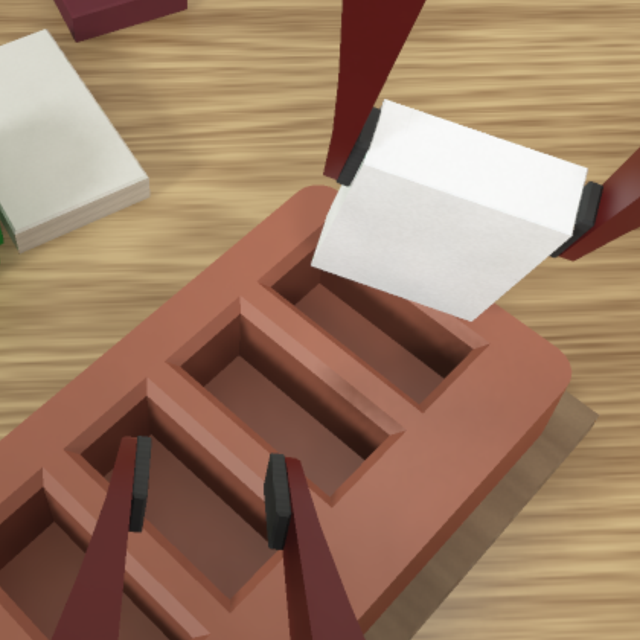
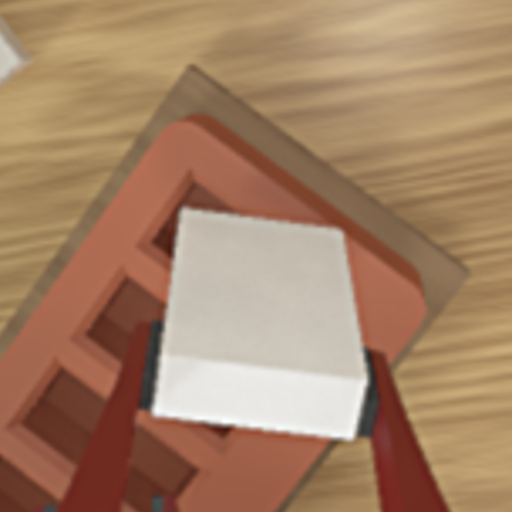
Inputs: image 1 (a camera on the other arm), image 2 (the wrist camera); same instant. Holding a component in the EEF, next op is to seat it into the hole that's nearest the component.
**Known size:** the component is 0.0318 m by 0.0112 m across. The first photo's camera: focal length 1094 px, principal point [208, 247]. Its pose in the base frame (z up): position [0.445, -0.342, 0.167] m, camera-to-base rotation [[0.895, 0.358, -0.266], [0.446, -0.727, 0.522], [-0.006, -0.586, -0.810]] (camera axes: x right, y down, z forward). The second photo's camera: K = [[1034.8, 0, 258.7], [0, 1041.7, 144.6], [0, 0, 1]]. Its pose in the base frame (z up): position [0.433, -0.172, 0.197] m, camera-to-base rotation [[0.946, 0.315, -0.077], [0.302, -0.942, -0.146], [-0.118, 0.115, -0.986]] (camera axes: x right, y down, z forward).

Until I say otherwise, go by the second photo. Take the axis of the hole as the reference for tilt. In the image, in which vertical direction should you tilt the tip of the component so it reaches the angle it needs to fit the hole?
Down
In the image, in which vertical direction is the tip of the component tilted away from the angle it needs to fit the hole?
Up
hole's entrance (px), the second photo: [242, 267]
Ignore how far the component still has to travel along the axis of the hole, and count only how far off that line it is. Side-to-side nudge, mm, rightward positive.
-4.0 mm
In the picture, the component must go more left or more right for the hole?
More left
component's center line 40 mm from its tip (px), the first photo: [458, 189]
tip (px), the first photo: [398, 267]
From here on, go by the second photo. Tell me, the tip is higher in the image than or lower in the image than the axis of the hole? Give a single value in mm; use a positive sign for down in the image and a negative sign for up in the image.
-6.4
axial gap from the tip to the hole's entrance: 6.8 mm
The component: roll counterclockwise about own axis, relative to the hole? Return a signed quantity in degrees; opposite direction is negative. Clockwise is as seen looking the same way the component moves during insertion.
26
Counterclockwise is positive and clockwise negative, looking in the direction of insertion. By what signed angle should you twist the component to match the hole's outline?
-26°
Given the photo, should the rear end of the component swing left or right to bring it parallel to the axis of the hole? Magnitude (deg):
left, 7°
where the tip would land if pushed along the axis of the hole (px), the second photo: [261, 236]
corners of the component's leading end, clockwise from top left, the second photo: [181, 207], [341, 229], [331, 278], [174, 257]
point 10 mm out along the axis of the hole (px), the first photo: [377, 282]
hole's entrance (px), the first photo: [371, 311]
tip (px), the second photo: [257, 243]
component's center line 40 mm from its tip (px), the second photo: [259, 361]
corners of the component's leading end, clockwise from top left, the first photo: [327, 213], [485, 268], [471, 322], [310, 266]
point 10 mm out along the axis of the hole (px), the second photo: [235, 278]
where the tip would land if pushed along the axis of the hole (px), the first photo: [393, 287]
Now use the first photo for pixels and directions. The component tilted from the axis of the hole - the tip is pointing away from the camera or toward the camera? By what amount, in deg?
away, 16°
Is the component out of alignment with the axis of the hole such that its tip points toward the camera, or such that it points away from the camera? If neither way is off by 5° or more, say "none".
away
